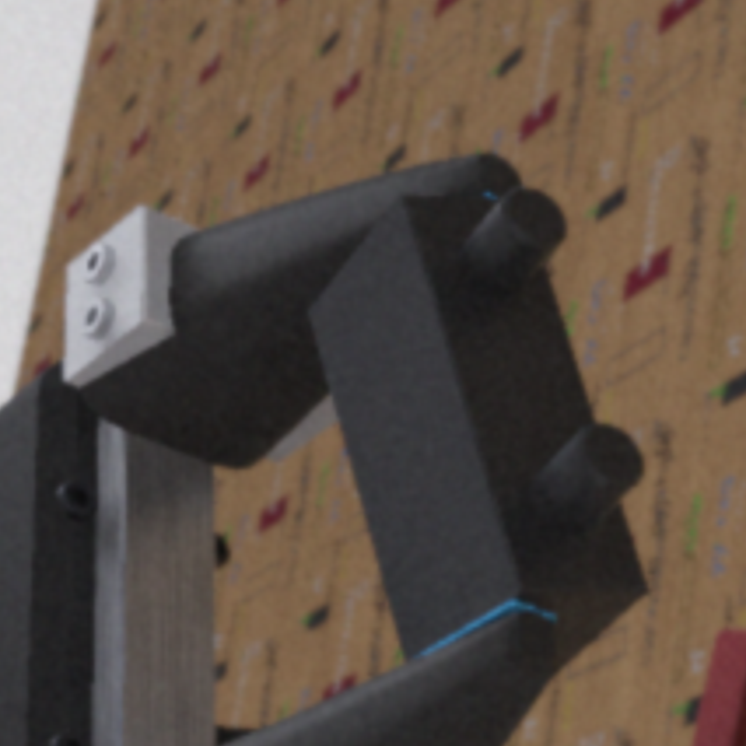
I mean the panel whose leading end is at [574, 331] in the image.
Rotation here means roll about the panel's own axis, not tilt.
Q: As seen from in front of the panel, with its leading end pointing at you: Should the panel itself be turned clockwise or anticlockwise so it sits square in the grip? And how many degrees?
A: 14 degrees clockwise
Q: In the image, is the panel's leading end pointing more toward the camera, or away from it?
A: Toward
